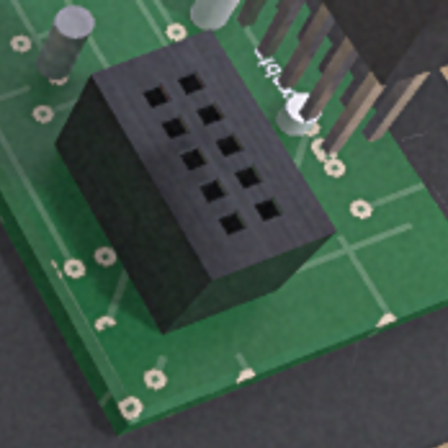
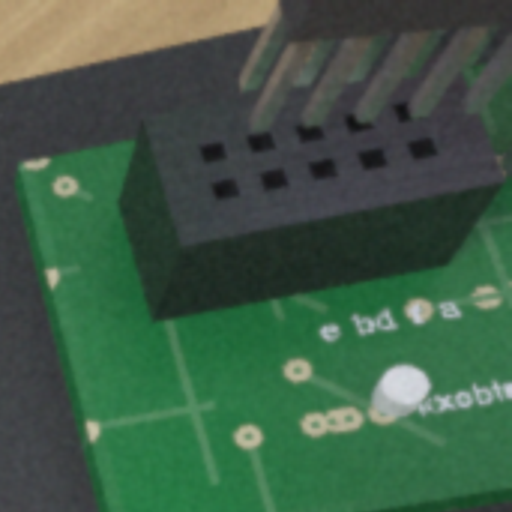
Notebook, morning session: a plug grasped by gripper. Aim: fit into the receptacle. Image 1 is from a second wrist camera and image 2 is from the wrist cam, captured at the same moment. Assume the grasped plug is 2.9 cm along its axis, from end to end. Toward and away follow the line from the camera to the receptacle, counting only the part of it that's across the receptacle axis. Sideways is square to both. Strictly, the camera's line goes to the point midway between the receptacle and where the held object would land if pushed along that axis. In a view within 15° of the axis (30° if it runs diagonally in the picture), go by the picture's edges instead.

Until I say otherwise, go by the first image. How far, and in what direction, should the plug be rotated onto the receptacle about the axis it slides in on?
4 degrees counterclockwise
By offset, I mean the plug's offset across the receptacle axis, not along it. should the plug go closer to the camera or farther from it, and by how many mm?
closer to the camera, 2.2 mm
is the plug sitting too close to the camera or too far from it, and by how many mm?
too far from the camera, 2.2 mm
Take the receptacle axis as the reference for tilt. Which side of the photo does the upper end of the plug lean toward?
The left.
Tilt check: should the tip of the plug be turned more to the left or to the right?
left
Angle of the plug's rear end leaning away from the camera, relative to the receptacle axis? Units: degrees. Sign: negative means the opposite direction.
3
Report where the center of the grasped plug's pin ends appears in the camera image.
(306, 76)
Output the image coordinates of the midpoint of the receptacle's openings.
(211, 150)
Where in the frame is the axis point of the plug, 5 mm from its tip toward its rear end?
(337, 27)
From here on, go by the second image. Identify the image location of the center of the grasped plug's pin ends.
(358, 95)
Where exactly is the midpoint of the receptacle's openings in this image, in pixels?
(317, 148)
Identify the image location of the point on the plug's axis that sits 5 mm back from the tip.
(394, 37)
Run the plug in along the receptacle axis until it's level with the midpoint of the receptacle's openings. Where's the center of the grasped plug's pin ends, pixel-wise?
(313, 185)
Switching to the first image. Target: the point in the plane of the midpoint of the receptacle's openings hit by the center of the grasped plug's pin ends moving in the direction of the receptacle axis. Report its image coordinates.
(249, 148)
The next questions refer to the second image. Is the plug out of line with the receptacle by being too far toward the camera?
Yes
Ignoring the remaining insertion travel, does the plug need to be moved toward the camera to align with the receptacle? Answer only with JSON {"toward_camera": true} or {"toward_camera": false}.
{"toward_camera": false}
